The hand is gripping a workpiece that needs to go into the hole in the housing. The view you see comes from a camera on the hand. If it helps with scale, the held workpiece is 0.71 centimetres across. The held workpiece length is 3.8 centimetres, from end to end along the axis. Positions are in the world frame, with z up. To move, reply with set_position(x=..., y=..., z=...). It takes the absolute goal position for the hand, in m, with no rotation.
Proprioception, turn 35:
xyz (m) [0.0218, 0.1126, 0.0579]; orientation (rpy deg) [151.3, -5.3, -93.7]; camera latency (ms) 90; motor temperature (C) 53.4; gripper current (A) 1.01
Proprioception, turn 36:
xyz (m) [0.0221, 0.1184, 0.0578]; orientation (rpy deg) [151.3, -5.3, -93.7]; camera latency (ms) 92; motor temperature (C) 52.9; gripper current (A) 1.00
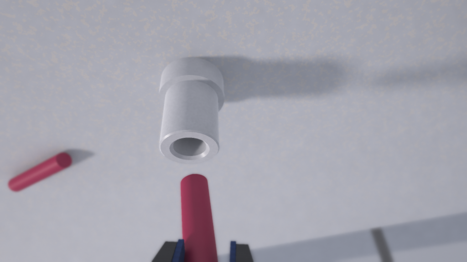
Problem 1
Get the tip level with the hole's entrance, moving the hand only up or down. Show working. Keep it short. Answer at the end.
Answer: Now at [0.0221, 0.1184, 0.0578]
Move by [0.0000, 0.0000, -0.0089]
x: 0.0221 + 0.0000 = 0.0221
y: 0.1184 + 0.0000 = 0.1184
z: 0.0578 - 0.0089 = 0.0489
So: set_position(x=0.0221, y=0.1184, z=0.0489)

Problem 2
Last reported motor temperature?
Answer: 52.9 C
